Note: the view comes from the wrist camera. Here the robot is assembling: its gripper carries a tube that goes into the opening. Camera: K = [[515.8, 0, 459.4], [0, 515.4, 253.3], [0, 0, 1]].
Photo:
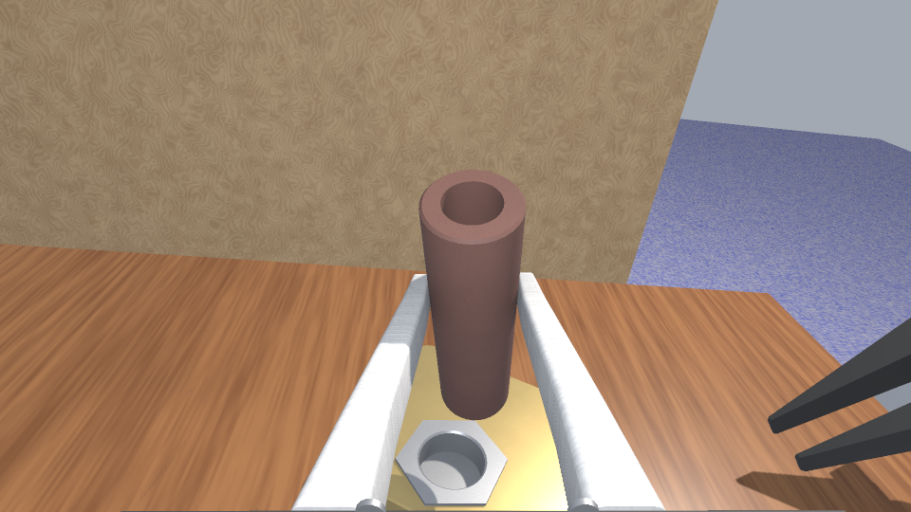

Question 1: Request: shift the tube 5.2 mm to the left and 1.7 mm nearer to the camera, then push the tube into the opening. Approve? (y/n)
No. Swing the tube's upper end 5 degrees to the right and 20 degrees further from the camera, pivoting on its tip. Then make that move, and slide it straight in.
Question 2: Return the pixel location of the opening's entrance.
(452, 458)
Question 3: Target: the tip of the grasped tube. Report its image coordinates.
(474, 387)
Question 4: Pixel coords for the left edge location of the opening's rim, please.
(419, 452)
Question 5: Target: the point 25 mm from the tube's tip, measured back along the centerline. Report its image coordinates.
(474, 361)
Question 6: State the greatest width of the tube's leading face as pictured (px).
68 px
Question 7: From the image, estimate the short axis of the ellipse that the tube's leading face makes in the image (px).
62 px
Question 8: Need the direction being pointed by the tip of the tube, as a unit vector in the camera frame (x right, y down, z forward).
[0.03, 0.66, 0.75]
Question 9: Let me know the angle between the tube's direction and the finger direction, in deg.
63 degrees
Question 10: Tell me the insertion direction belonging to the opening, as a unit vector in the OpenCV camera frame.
[-0.11, 0.86, 0.49]
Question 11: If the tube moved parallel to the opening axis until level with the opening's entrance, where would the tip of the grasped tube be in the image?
(462, 457)
